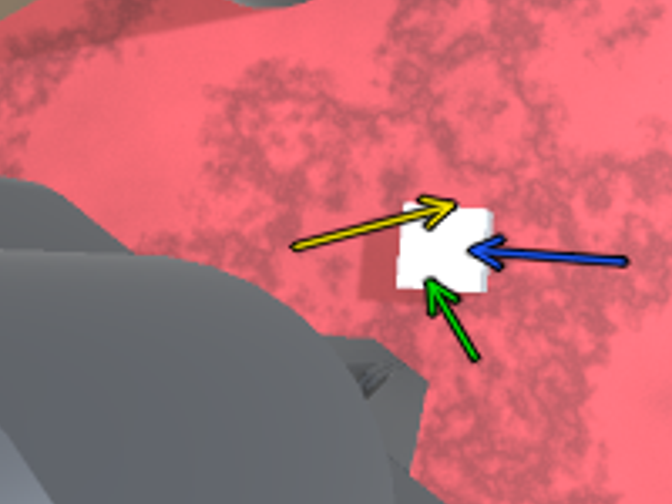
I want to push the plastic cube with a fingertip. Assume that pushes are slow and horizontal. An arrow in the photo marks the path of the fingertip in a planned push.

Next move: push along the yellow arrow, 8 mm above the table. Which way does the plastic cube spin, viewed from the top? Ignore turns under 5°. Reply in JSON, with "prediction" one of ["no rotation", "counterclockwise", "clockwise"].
{"prediction": "clockwise"}

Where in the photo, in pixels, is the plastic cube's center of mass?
[446, 248]

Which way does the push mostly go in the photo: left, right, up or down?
right

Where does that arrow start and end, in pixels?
From [295, 246] to [451, 205]
